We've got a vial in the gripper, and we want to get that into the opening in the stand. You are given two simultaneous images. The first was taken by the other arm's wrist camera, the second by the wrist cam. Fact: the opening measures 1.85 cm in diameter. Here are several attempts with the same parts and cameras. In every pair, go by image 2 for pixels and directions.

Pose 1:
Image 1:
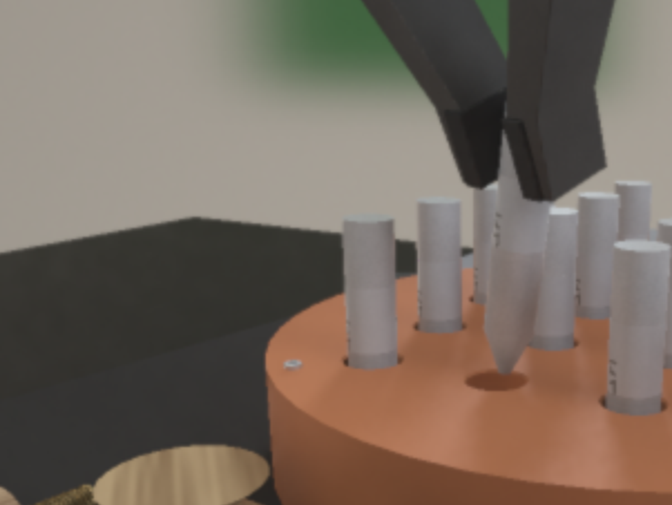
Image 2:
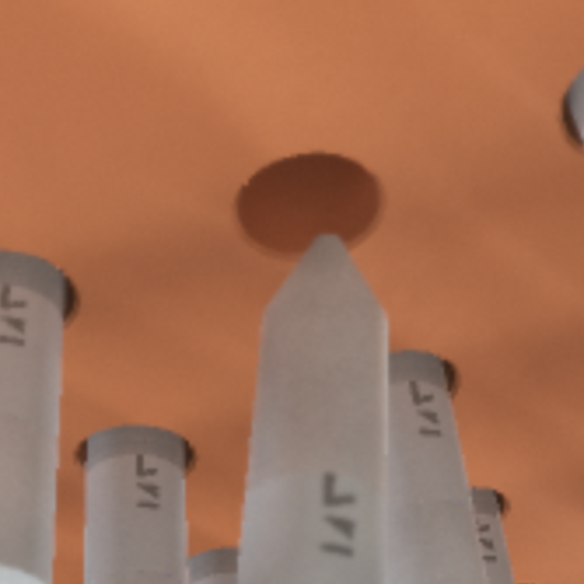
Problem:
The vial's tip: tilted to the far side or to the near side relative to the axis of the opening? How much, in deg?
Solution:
2° to the far side

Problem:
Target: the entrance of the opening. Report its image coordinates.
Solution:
[309, 209]

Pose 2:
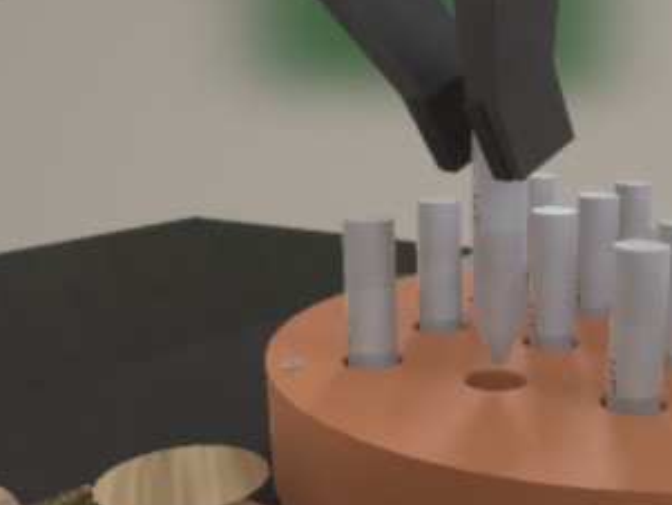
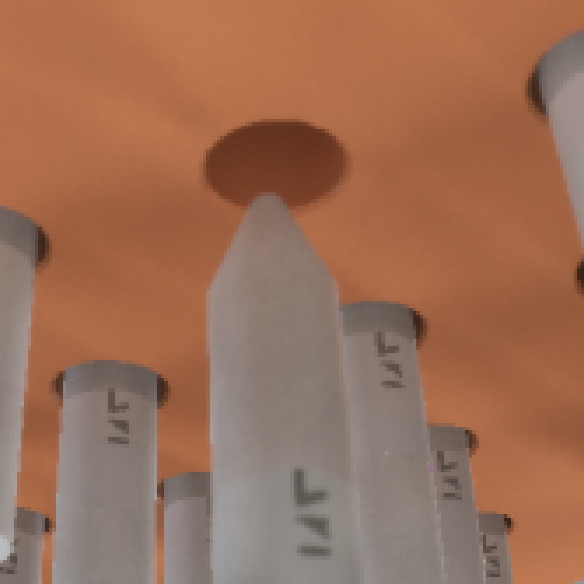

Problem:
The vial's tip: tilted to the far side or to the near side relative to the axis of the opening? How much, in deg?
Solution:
0°

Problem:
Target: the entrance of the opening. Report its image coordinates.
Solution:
[275, 171]

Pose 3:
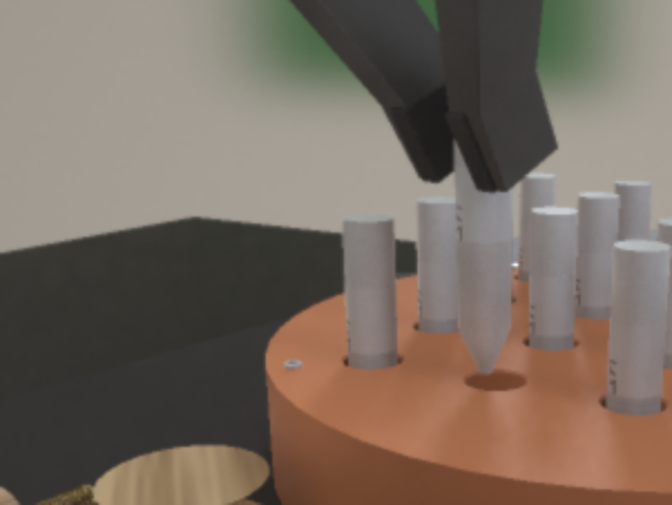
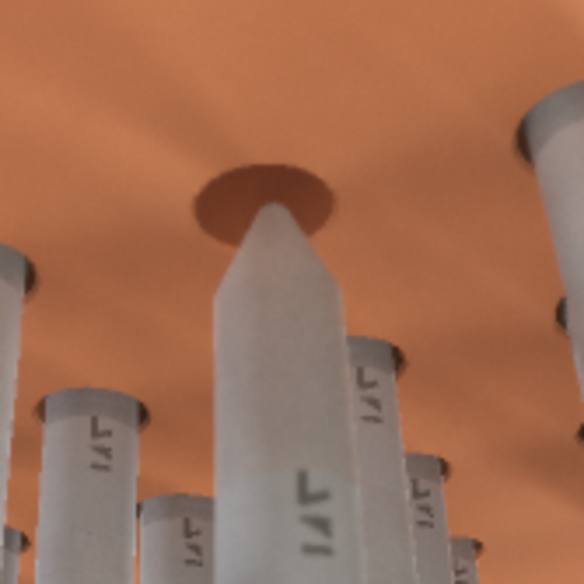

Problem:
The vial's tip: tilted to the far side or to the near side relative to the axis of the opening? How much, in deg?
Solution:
2° to the far side

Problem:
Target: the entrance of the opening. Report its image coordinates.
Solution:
[264, 212]
